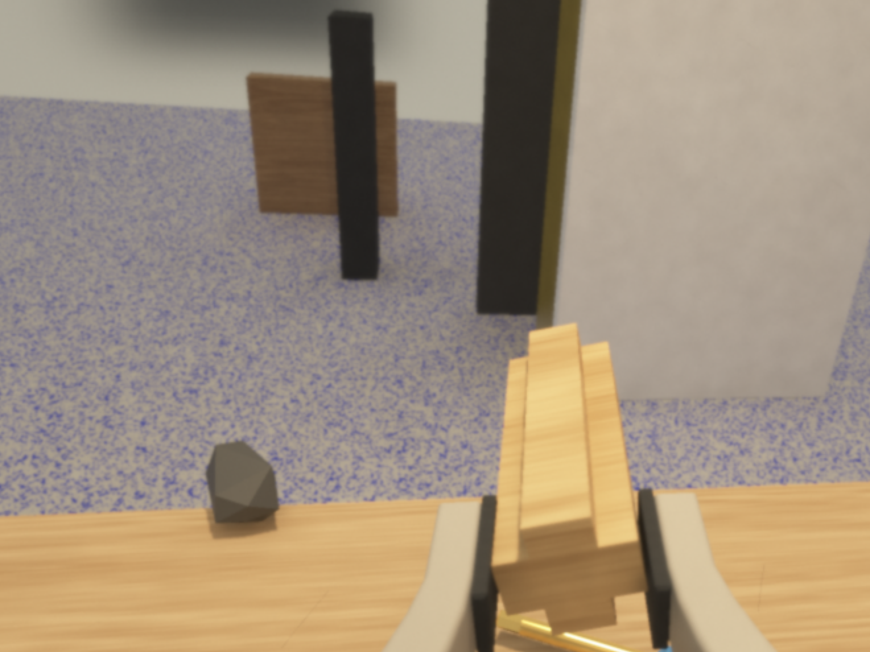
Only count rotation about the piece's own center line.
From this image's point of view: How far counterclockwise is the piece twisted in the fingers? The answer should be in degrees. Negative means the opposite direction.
10
